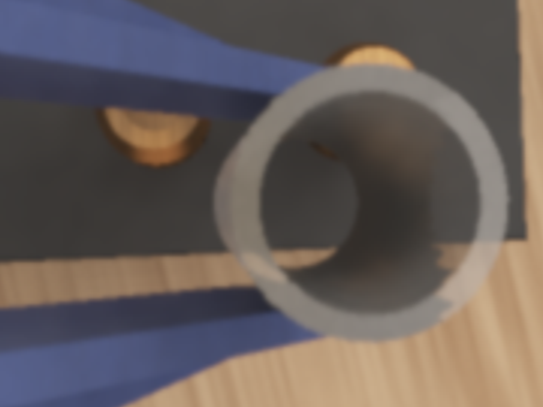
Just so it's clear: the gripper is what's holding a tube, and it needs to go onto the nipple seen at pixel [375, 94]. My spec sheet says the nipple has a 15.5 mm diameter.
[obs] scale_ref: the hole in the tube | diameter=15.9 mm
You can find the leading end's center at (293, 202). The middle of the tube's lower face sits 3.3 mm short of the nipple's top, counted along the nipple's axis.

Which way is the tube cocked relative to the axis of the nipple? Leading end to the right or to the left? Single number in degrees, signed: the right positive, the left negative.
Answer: 0
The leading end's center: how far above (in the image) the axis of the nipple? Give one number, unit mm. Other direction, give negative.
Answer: -13.9
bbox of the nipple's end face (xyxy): [329, 48, 421, 141]
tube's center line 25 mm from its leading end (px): (321, 202)
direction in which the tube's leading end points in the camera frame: [-0.10, 0.00, 0.99]
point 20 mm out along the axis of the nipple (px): (411, 73)
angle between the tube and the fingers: 45°
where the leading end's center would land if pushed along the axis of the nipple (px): (291, 202)
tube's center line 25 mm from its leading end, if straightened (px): (321, 202)
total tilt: 0°
